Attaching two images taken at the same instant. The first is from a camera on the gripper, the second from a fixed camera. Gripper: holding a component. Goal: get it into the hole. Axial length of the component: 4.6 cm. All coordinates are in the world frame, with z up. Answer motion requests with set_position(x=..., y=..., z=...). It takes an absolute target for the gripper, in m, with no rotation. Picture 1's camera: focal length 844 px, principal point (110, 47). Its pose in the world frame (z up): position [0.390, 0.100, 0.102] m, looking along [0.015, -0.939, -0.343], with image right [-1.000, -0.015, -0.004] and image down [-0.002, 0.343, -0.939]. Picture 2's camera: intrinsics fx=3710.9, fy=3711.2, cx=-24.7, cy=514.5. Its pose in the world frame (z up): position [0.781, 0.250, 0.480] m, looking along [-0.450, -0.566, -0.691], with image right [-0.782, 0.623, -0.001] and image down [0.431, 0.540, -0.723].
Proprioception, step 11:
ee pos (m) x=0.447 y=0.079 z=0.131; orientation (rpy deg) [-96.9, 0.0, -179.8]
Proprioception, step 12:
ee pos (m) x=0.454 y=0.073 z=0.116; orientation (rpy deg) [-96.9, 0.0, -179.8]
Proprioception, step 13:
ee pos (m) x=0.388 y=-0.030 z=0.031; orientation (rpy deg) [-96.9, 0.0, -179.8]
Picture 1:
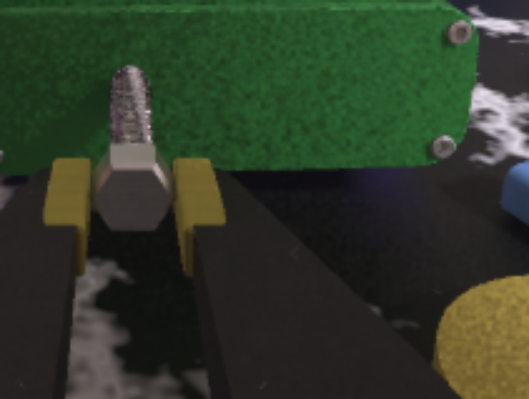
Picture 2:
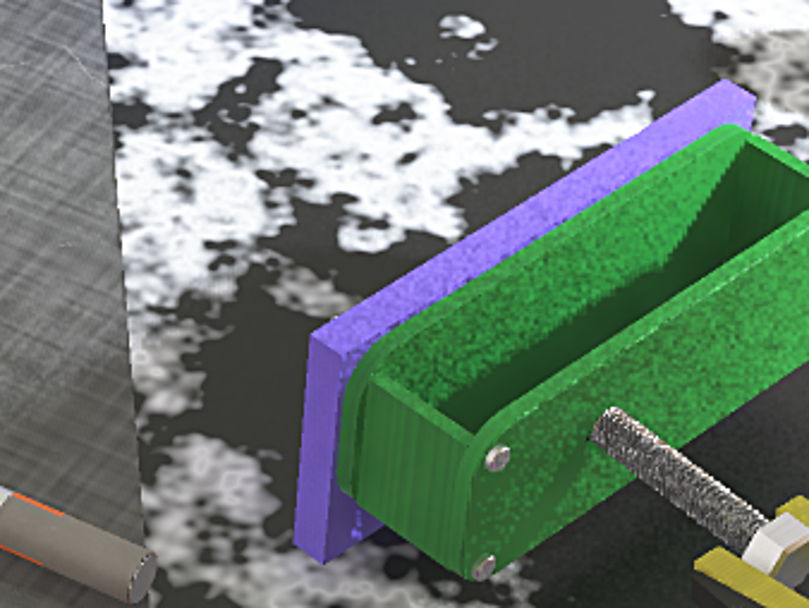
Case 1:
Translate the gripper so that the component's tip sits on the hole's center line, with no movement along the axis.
set_position(x=0.388, y=-0.030, z=0.028)
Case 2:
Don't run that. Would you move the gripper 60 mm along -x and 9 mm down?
set_position(x=0.328, y=-0.030, z=0.022)
